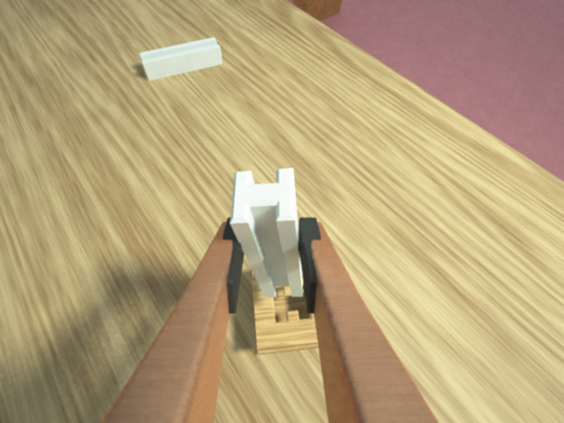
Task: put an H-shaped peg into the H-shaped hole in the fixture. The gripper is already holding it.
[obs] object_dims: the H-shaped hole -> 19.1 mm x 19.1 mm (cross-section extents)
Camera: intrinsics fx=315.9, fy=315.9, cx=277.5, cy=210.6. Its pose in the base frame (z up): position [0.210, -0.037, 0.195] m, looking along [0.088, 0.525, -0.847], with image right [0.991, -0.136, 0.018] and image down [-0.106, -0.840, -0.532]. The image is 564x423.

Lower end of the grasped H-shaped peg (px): (283, 279)
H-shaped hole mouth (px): (290, 302)
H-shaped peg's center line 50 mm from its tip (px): (272, 232)
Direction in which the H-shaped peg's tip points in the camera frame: [0.10, 0.52, 0.85]
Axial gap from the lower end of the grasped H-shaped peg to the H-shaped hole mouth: 26 mm
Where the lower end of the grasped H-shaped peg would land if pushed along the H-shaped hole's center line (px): (282, 295)
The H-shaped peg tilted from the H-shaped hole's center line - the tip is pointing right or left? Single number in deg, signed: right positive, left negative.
6
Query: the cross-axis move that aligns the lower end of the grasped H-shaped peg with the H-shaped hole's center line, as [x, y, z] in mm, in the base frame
[4.3, -4.5, 0.0]
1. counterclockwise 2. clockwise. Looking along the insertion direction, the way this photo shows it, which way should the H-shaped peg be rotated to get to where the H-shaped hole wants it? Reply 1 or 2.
1
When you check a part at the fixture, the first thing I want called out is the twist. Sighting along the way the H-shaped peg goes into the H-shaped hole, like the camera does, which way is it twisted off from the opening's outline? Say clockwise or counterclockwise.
clockwise
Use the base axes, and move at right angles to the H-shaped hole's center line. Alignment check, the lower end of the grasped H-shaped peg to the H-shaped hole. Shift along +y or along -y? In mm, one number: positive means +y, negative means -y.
-4
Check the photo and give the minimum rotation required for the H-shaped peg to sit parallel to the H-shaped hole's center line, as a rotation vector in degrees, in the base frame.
[0, 7, 0]
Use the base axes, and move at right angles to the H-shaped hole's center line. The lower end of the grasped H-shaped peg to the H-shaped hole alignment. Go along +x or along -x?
+x
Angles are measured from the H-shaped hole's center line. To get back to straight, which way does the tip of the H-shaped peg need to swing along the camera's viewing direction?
Toward the camera
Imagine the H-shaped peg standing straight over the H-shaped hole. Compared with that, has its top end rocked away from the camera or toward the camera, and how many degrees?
Toward the camera, 2 degrees.
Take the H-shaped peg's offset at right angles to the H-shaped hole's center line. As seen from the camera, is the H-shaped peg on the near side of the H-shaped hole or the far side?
far
